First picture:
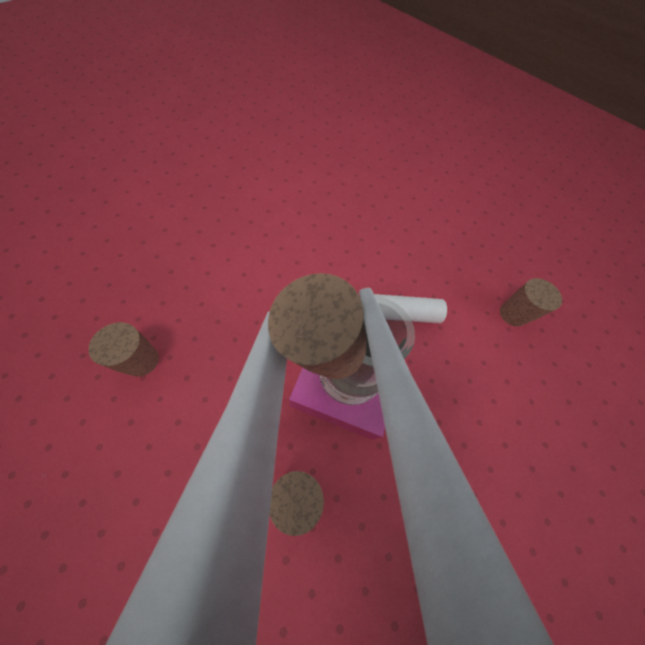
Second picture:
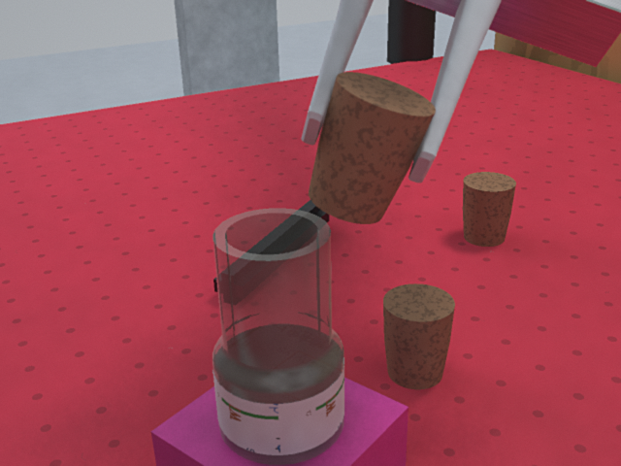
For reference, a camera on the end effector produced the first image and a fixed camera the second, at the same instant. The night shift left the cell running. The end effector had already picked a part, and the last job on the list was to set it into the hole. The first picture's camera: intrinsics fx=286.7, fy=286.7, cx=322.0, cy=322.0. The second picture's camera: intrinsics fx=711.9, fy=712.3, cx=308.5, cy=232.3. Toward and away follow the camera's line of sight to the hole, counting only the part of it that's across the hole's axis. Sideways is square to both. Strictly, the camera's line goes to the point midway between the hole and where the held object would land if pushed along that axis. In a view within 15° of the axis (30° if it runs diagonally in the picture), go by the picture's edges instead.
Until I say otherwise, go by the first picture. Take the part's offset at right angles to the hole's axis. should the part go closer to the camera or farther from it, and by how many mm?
farther from the camera, 19.1 mm
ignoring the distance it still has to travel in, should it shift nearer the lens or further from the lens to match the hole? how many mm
further from the lens, 19.1 mm
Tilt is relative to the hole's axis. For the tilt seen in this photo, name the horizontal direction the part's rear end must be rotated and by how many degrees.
Right, 14°
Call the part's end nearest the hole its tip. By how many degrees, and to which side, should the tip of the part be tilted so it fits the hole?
14° to the left
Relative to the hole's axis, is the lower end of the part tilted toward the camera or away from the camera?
Away
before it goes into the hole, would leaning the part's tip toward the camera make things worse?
no
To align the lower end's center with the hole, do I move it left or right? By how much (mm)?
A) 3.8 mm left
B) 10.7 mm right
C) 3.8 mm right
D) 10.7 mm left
B
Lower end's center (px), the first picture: [336, 350]
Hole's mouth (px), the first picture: [376, 329]
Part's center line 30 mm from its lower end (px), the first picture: [317, 321]
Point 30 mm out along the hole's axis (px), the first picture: [399, 292]
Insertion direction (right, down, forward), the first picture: [-0.08, 0.43, 0.90]
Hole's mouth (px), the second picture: [271, 232]
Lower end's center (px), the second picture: [345, 203]
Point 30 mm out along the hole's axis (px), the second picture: [266, 130]
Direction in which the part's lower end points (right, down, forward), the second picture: [-0.29, 0.84, 0.46]
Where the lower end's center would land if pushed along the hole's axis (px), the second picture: [345, 222]
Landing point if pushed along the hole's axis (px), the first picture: [335, 355]
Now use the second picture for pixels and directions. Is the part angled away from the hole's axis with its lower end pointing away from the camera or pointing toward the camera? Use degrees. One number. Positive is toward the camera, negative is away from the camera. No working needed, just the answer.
-3
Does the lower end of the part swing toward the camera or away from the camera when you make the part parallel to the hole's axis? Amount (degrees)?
Toward, 3°
